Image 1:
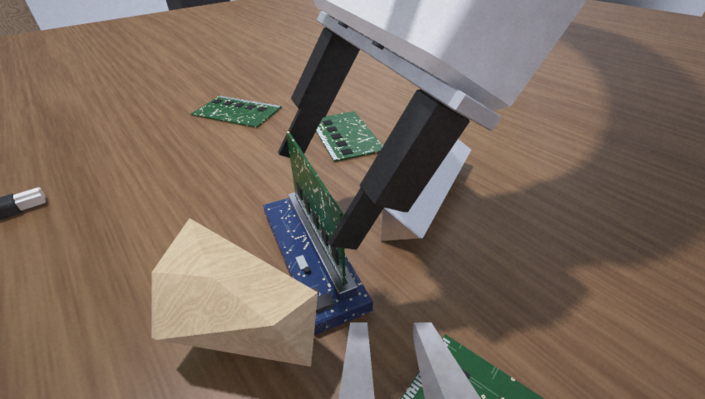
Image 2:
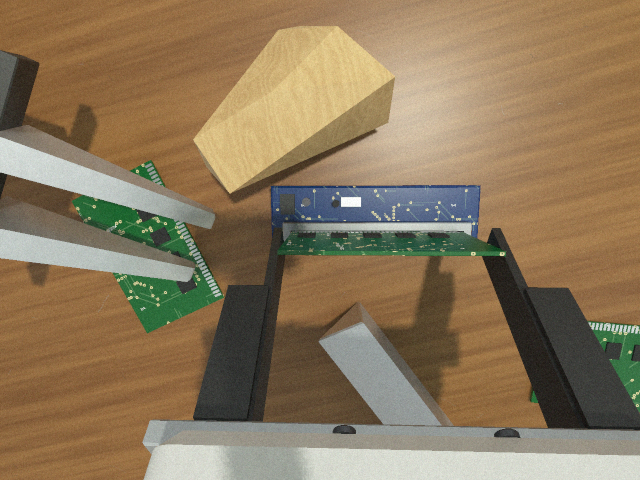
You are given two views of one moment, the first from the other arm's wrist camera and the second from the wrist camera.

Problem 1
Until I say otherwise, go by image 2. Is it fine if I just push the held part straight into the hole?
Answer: Yes. It's lined up and straight, so push it straight in.
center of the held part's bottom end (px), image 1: (317, 233)
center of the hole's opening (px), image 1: (317, 233)
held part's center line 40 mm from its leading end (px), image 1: (311, 177)
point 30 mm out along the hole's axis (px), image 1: (313, 193)
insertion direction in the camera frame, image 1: [0.01, 0.77, 0.64]
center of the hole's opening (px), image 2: (376, 233)
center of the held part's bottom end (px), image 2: (376, 233)
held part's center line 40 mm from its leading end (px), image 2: (387, 249)
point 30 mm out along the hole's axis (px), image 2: (384, 245)
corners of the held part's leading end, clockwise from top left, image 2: (295, 231), (458, 231), (458, 235), (295, 234)
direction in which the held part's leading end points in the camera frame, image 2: [0.04, -0.16, 0.99]
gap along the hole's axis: 0 mm
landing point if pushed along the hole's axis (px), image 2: (376, 233)
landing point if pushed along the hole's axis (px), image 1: (317, 233)
